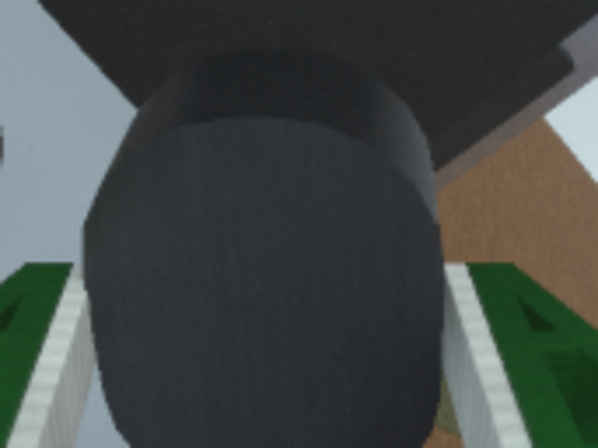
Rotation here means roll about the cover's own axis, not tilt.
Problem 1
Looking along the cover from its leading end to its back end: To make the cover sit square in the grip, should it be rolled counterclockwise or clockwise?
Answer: Counterclockwise

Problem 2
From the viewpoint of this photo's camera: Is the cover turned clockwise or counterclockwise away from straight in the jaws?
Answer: Counterclockwise

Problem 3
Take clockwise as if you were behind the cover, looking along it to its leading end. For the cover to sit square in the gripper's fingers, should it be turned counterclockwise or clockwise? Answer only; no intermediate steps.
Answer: Clockwise

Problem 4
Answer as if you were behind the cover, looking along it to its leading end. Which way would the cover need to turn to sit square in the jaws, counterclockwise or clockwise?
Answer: Clockwise

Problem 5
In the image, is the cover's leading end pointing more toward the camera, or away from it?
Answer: Away
